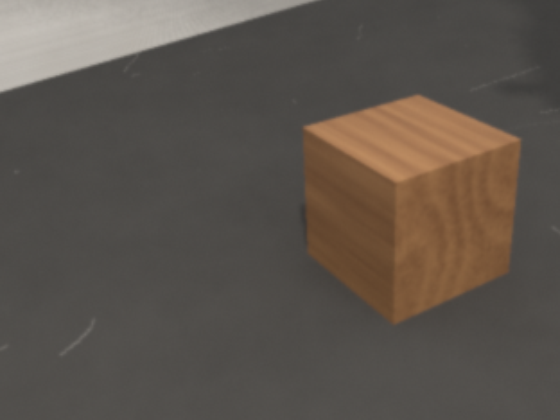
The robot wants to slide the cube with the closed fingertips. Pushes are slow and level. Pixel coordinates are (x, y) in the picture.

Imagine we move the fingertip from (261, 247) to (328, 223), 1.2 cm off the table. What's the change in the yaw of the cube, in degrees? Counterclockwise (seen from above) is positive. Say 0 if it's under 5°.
-21
